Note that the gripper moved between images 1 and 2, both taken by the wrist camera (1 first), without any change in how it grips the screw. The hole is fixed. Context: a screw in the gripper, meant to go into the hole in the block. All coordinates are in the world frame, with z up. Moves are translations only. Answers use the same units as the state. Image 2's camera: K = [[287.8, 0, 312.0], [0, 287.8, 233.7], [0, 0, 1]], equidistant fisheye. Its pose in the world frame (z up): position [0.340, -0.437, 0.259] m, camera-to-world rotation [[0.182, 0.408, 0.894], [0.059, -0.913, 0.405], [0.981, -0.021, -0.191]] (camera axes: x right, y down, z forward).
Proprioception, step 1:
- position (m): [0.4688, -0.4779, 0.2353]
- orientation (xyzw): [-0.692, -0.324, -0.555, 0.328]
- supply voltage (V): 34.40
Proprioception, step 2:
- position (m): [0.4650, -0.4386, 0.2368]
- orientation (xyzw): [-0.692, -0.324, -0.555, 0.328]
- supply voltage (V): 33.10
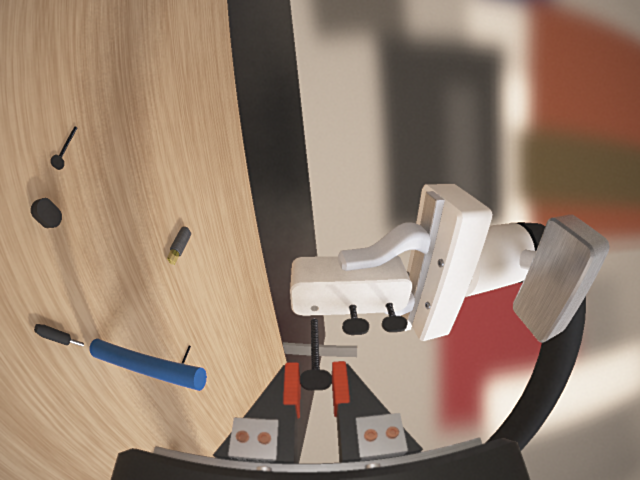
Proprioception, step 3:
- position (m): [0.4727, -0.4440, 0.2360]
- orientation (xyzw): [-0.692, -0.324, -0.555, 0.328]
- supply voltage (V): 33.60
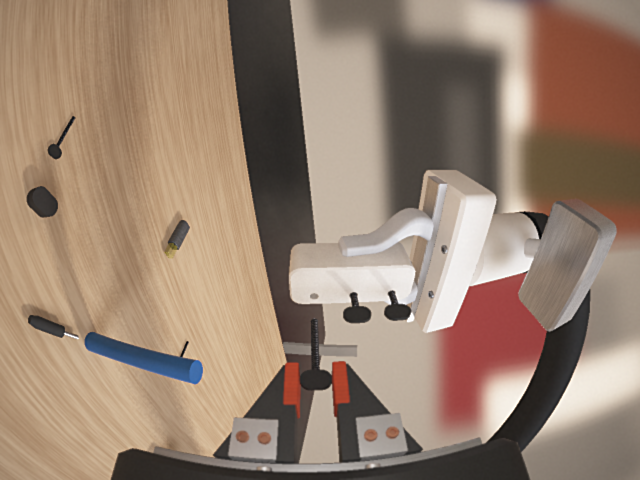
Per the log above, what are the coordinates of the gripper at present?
[0.4727, -0.4440, 0.2360]
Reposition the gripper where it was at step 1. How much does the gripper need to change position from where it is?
[-0.0039, -0.0339, -0.0007]
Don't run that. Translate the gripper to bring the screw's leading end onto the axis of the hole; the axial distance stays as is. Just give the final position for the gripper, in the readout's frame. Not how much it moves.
[0.4657, -0.4390, 0.2371]
